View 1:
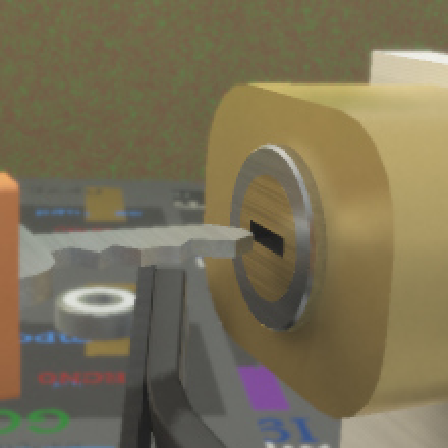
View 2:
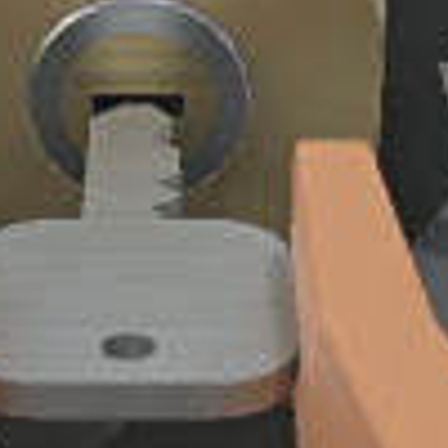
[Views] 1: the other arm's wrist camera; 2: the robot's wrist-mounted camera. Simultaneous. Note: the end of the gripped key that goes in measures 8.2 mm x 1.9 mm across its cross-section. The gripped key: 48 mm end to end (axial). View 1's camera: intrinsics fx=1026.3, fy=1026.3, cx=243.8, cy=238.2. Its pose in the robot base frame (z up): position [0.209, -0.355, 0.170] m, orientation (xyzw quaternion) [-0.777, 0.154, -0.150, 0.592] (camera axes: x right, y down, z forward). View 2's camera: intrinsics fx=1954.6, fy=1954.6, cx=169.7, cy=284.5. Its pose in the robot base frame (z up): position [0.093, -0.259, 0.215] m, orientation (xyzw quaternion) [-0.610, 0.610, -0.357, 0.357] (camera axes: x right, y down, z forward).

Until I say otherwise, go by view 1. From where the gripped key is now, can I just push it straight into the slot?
Yes. It's lined up and straight, so guide it straight in.
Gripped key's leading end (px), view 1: (248, 239)
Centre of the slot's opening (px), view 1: (266, 238)
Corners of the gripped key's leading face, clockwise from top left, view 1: (244, 228), (253, 234), (252, 250), (243, 244)
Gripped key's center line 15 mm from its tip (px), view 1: (118, 248)
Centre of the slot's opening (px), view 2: (137, 104)
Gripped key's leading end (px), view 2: (137, 114)
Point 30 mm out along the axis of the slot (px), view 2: (132, 259)
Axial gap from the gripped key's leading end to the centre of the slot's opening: 2.3 mm
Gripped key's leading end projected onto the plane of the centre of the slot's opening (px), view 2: (137, 104)
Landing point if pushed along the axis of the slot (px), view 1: (266, 238)
